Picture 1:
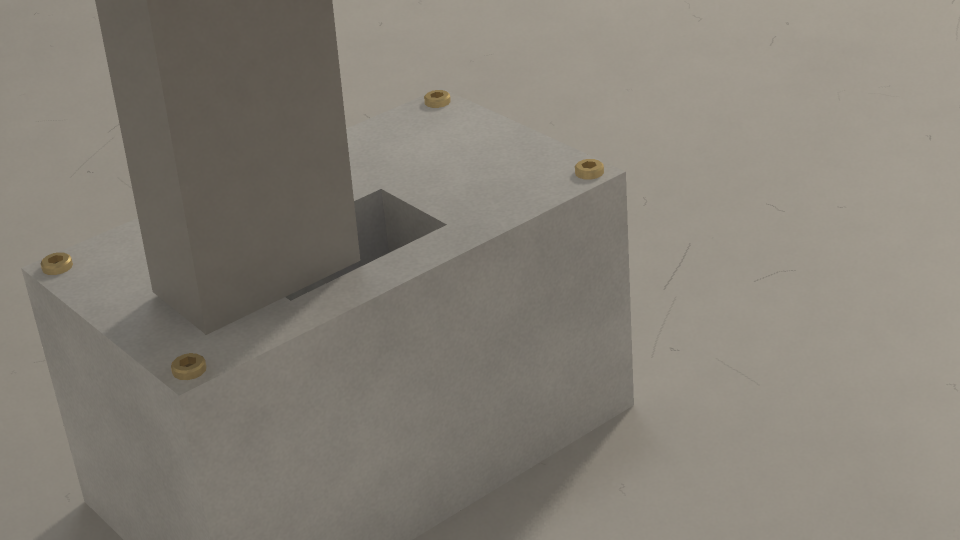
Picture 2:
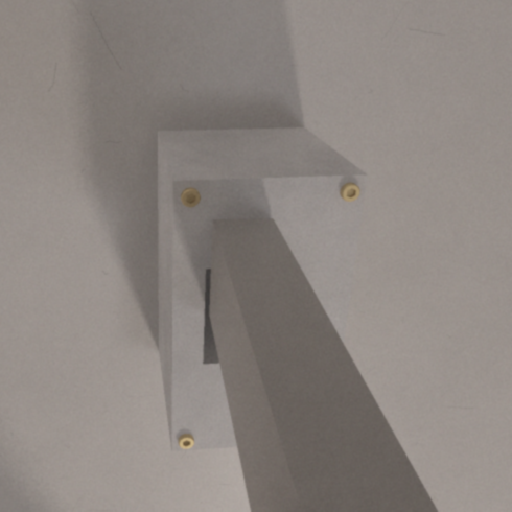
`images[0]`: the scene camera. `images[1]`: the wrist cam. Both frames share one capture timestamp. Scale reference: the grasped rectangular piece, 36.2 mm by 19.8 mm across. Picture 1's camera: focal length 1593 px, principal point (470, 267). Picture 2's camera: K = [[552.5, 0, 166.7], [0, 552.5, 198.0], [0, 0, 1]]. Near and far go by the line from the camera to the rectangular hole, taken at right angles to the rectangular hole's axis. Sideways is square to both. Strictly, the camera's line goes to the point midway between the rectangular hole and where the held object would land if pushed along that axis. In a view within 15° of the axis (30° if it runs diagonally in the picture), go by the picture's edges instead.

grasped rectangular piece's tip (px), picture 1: (257, 276)
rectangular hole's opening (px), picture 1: (338, 241)
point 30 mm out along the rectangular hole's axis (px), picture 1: (319, 109)
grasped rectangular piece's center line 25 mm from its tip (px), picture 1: (240, 166)
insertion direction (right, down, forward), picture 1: [0.08, 0.85, 0.52]
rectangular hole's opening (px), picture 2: (236, 316)
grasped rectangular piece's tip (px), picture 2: (240, 268)
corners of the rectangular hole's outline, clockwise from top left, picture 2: (205, 268), (271, 265), (264, 360), (202, 364)
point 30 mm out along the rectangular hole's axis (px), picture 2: (257, 372)
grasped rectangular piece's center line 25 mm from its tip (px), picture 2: (254, 309)
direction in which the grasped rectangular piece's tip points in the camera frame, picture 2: [-0.05, -0.37, 0.93]
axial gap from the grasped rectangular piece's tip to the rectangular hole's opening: 0.6 mm
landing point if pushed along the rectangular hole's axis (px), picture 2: (239, 267)
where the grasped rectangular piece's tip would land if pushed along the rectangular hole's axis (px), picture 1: (257, 278)
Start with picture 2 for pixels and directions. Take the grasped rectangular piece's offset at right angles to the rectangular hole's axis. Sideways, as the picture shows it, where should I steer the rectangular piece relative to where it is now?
Further left
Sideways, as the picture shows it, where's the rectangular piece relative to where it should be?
Too far right
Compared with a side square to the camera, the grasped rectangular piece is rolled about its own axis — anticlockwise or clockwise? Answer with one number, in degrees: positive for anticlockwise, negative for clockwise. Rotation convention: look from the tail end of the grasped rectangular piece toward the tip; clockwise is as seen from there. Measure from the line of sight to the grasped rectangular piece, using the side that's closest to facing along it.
-20
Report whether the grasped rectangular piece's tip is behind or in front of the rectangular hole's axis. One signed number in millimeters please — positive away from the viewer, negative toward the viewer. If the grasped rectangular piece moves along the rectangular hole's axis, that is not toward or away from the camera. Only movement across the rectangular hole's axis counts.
-18.0
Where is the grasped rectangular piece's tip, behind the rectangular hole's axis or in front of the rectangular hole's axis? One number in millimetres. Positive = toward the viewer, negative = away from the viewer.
18.0
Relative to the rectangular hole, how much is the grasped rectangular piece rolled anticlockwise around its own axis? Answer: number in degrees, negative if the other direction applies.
0
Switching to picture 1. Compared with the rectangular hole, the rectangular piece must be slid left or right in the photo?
Right
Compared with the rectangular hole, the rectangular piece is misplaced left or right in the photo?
Left
